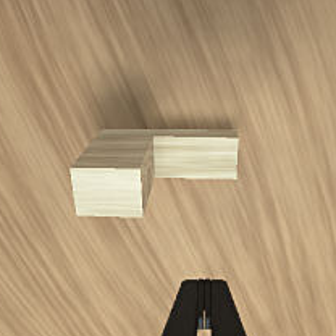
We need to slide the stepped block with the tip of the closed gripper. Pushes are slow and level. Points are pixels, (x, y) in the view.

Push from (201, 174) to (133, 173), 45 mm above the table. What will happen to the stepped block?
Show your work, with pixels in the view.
In the view, it goes mostly left.
The center of mass is at (140, 163). Projected to the push's height, it's at (136, 174).
The push's line passes through the center of mass.
Pushing left, through the center of mass, slides it with almost no turn.
Answer: It slides along with almost no turn.
